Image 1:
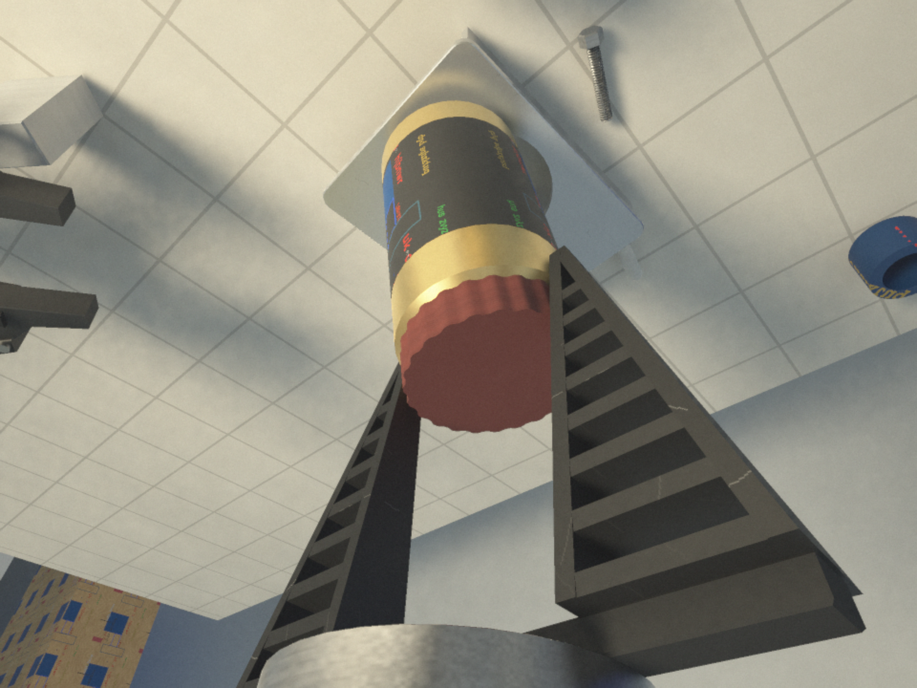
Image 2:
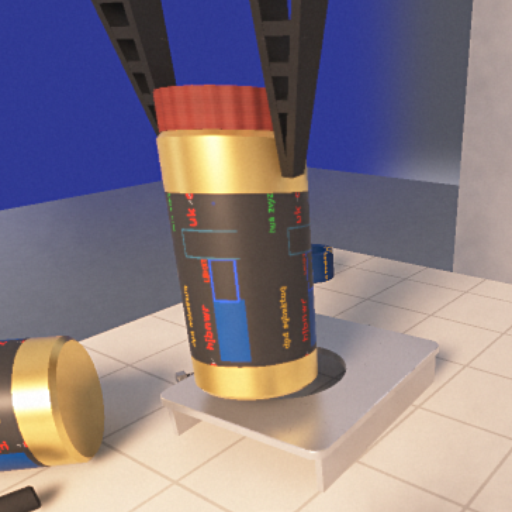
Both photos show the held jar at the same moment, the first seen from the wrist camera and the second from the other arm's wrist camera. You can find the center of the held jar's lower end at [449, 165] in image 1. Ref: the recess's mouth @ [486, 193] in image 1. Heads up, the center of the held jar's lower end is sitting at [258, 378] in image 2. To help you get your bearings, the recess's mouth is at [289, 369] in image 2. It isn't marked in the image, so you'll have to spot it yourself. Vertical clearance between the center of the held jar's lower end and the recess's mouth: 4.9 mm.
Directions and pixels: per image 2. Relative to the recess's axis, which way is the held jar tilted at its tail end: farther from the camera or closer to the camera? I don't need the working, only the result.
Farther
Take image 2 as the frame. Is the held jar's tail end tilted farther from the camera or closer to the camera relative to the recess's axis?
Farther
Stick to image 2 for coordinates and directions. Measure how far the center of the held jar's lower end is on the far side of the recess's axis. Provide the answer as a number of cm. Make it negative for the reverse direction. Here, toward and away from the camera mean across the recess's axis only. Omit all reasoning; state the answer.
-1.51
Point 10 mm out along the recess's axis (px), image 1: [487, 207]
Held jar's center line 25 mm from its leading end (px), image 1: [458, 202]
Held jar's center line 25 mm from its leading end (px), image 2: [252, 321]
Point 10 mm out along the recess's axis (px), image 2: [287, 349]
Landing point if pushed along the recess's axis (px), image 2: [259, 388]
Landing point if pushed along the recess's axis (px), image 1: [450, 159]
